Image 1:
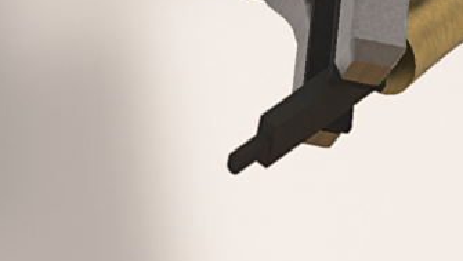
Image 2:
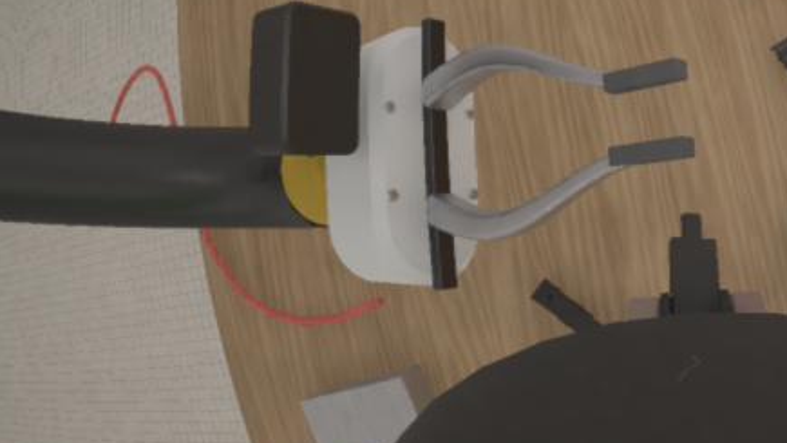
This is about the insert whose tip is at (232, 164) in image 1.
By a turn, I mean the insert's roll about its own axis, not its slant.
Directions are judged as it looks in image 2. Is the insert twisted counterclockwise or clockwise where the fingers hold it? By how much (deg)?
14° clockwise

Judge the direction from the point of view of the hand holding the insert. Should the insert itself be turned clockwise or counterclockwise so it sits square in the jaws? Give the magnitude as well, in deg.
14° counterclockwise

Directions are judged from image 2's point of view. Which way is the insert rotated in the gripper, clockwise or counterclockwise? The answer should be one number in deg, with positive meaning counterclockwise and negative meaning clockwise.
-14
